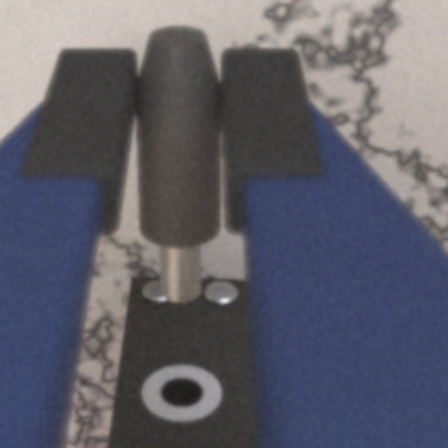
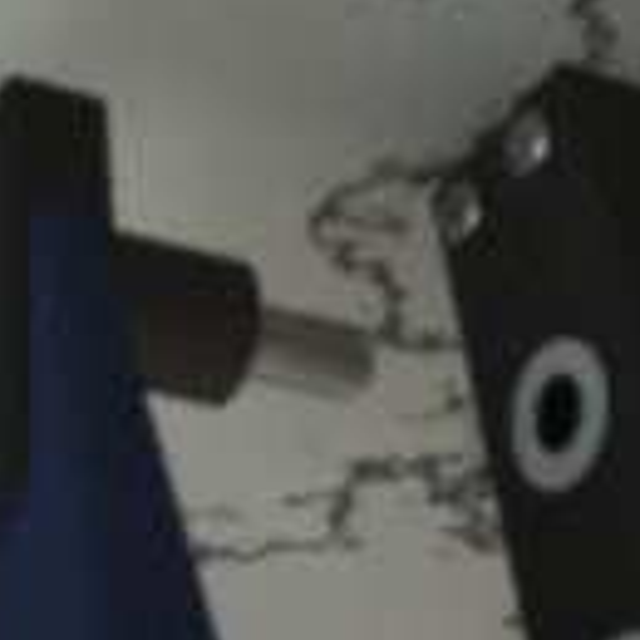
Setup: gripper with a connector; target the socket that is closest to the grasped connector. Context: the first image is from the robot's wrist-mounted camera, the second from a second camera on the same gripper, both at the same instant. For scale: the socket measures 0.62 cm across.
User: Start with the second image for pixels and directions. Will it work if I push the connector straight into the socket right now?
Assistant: Yes. It's lined up and straight, so slide it straight in.
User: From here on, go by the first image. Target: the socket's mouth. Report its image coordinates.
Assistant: (181, 392)
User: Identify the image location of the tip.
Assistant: (180, 294)
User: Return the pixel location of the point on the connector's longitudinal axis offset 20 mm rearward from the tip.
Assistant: (179, 165)
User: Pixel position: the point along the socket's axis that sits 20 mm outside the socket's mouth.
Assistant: (183, 275)
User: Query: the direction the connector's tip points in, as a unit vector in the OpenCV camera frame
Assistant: [0.00, 0.92, 0.40]
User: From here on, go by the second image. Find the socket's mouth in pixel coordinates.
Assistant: (558, 413)
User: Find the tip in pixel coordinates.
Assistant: (361, 365)
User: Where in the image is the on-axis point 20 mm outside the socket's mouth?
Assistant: (326, 353)
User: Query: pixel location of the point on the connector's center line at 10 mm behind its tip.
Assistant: (239, 336)
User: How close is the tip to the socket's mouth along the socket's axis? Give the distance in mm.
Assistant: 16.8 mm
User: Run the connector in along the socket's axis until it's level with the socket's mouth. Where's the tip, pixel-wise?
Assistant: (555, 415)
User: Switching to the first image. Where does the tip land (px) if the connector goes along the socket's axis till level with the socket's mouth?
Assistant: (179, 392)
